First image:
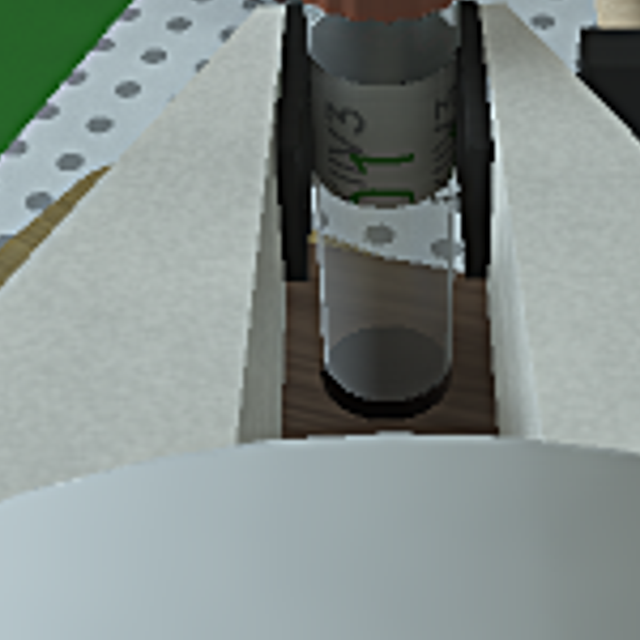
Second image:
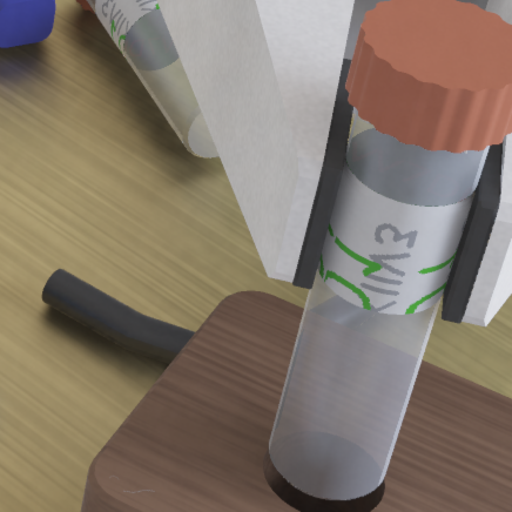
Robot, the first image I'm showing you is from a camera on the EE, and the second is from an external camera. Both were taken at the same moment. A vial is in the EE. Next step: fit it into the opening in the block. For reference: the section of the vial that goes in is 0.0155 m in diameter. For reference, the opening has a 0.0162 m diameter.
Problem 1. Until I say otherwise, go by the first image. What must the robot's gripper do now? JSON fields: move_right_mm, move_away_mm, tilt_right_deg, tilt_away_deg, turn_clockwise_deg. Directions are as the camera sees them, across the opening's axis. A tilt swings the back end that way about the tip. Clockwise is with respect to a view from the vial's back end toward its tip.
{"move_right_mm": -0.2, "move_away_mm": 0.0, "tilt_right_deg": 0, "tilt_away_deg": 0, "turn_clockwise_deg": 0}
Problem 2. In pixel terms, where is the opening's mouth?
(386, 372)
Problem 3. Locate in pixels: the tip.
(388, 360)
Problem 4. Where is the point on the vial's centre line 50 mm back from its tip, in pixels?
(382, 27)
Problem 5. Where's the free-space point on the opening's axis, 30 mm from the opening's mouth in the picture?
(383, 191)
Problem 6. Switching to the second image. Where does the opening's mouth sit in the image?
(323, 474)
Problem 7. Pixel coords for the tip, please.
(325, 461)
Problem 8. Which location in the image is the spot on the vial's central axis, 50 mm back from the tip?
(415, 153)
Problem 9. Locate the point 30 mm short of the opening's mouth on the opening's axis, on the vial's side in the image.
(374, 300)
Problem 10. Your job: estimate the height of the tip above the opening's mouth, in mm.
2.3 mm
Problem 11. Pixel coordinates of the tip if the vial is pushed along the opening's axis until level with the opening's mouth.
(322, 474)
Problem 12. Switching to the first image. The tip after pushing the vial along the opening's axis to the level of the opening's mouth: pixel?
(388, 372)
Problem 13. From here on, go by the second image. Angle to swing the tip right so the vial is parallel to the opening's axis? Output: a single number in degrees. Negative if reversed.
0
